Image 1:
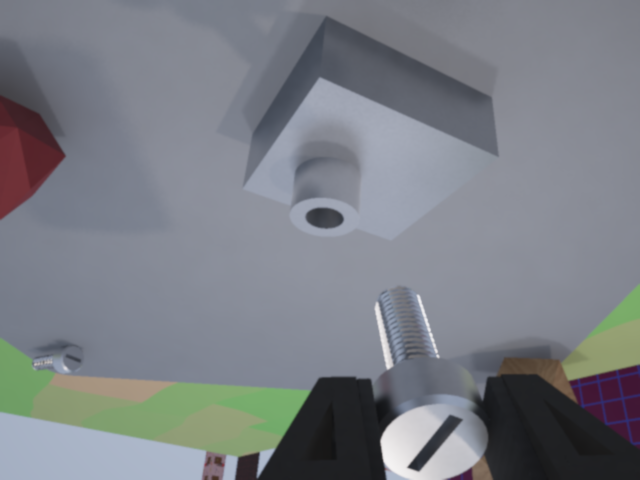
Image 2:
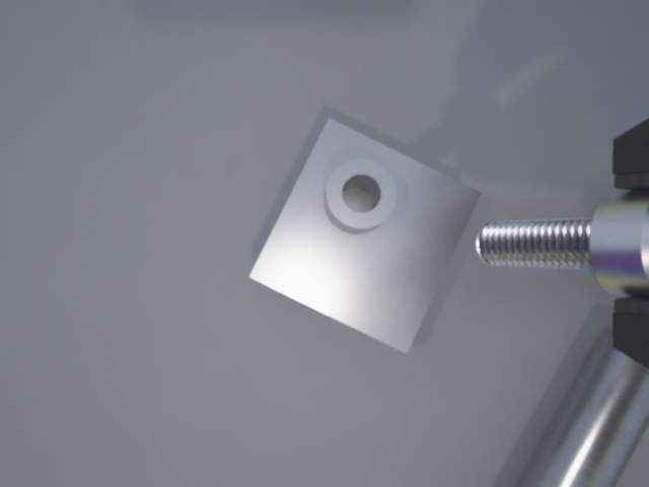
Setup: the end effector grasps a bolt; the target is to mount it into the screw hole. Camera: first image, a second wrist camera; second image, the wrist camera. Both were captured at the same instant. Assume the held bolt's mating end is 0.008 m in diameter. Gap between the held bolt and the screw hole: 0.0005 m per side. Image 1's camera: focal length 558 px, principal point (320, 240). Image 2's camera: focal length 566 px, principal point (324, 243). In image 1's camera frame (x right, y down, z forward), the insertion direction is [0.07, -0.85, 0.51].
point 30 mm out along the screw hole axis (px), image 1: (314, 340)
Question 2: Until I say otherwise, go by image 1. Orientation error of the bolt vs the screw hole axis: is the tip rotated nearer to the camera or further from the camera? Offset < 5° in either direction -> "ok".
further
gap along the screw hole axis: 29.4 mm
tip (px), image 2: (489, 243)
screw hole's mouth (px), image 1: (324, 218)
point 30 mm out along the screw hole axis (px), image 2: (380, 163)
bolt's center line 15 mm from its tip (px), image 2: (565, 243)
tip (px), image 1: (397, 303)
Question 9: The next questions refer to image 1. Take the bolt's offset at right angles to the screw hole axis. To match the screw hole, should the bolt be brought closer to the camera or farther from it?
Farther
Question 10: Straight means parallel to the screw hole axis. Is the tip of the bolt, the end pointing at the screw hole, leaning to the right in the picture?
No
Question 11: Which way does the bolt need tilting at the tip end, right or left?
Right
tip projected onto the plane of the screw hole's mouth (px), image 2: (446, 255)
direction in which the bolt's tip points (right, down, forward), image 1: [-0.03, -0.47, 0.88]
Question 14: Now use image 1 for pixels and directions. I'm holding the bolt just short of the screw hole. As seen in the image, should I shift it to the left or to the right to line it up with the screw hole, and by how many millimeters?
To the left, 15.4 mm
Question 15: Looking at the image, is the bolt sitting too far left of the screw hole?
No
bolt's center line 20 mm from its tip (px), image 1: (417, 382)
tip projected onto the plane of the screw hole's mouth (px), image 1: (397, 170)
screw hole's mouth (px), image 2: (361, 193)
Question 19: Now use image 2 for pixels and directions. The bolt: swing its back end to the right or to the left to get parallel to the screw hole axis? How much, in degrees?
31° left
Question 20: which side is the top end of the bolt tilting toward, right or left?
right
